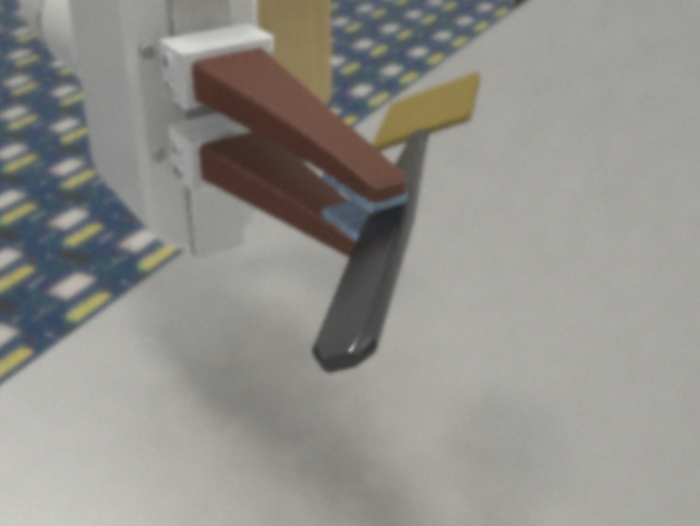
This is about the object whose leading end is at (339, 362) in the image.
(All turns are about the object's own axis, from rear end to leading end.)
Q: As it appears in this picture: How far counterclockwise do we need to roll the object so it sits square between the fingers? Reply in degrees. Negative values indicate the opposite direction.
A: -24

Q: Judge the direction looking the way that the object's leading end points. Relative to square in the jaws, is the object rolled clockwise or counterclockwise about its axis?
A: clockwise

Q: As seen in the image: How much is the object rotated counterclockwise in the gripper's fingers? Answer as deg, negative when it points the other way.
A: +24

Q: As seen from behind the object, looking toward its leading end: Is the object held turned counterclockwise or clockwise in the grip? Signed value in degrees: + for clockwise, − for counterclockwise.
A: +24
